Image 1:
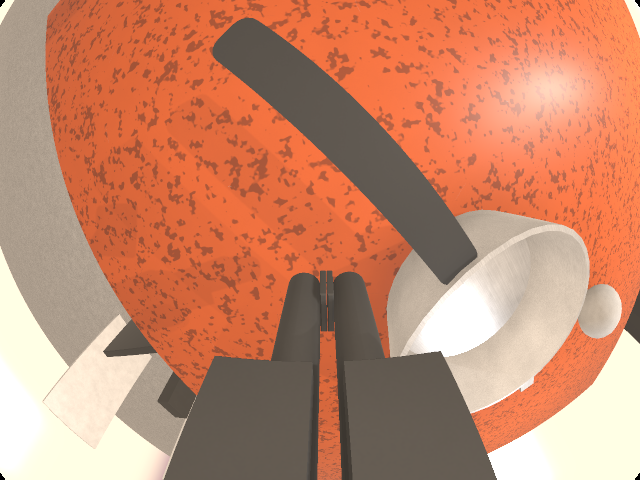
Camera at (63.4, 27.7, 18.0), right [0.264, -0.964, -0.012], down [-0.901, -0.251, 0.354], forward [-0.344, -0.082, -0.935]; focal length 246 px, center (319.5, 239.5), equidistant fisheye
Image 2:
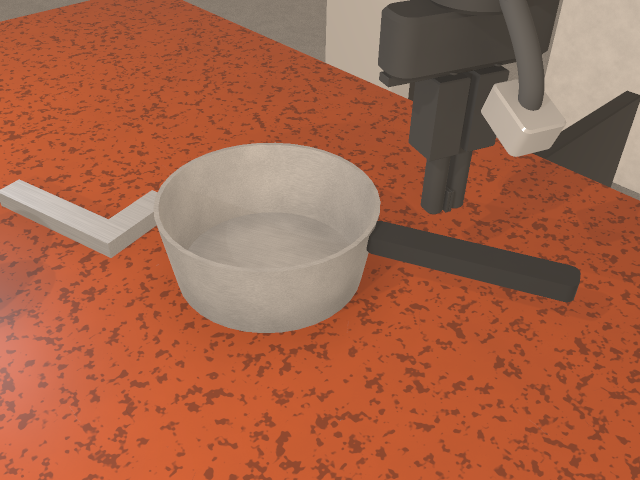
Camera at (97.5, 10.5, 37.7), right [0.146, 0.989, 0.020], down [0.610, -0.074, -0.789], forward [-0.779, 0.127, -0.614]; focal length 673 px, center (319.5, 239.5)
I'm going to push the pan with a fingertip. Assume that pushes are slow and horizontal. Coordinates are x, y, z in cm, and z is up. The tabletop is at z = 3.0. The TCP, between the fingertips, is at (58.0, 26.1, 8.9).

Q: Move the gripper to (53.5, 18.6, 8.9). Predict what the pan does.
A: It slides, and turns counterclockwise by about 20° (seen from above).

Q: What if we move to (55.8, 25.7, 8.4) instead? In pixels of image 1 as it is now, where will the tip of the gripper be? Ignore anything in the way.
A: (321, 321)

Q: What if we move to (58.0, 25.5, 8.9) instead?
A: (339, 291)
